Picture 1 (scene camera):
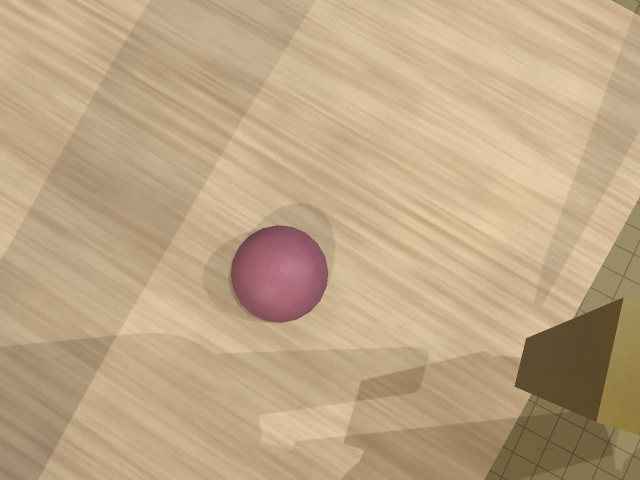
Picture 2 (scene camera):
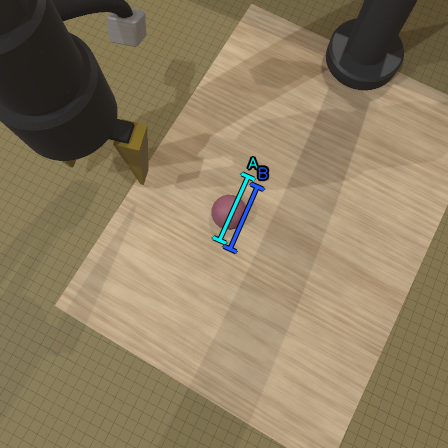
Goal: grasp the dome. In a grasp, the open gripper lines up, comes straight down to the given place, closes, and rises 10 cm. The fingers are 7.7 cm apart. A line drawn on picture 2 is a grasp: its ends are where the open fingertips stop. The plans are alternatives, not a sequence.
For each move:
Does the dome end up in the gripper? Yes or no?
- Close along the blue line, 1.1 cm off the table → No
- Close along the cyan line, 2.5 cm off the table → No
